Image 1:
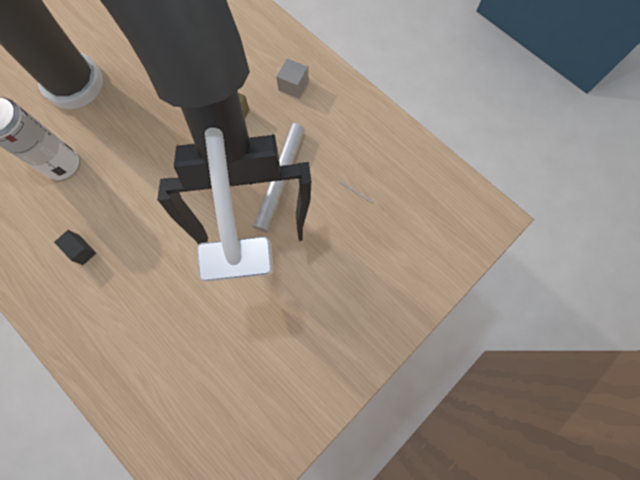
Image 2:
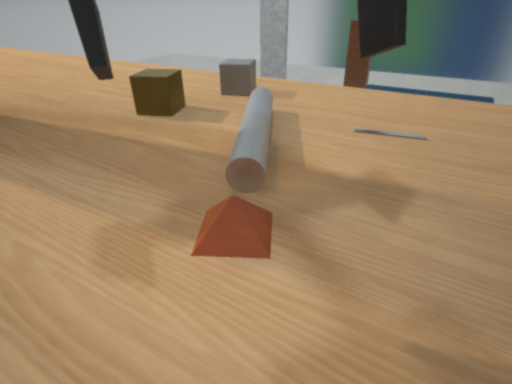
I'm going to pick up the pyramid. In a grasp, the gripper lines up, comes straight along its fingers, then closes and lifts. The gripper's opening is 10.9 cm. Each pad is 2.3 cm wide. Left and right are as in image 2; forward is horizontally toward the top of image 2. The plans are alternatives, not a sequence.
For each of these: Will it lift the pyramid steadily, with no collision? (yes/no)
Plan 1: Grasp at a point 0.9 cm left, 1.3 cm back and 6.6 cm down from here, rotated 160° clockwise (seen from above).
no
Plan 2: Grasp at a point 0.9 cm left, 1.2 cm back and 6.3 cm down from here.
no
